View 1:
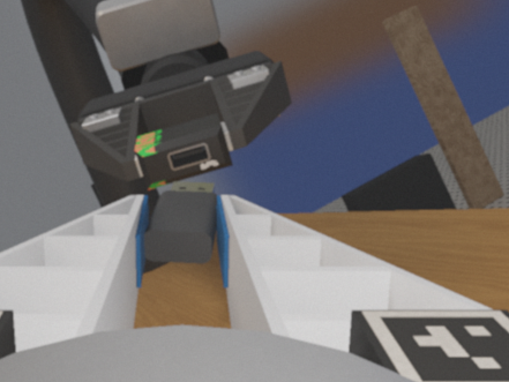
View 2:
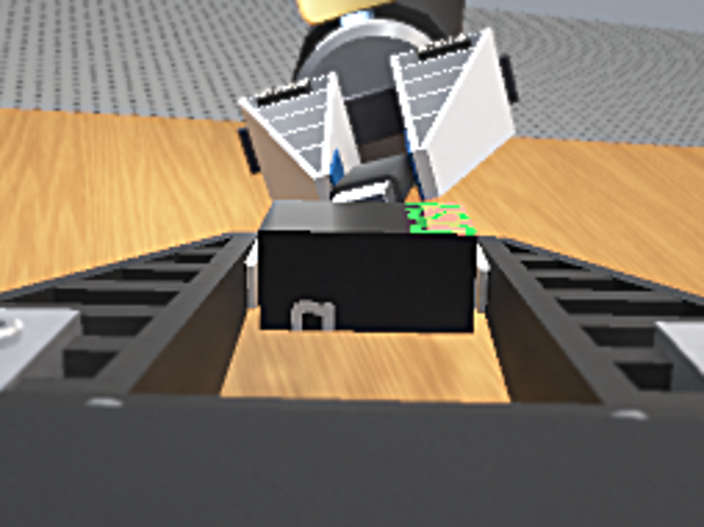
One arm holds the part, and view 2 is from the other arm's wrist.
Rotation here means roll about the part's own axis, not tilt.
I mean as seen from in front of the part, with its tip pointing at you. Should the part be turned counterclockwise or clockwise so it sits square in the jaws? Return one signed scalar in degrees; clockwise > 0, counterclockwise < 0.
-0.3
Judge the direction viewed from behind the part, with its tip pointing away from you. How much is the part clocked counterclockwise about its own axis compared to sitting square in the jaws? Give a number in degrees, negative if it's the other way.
0.3
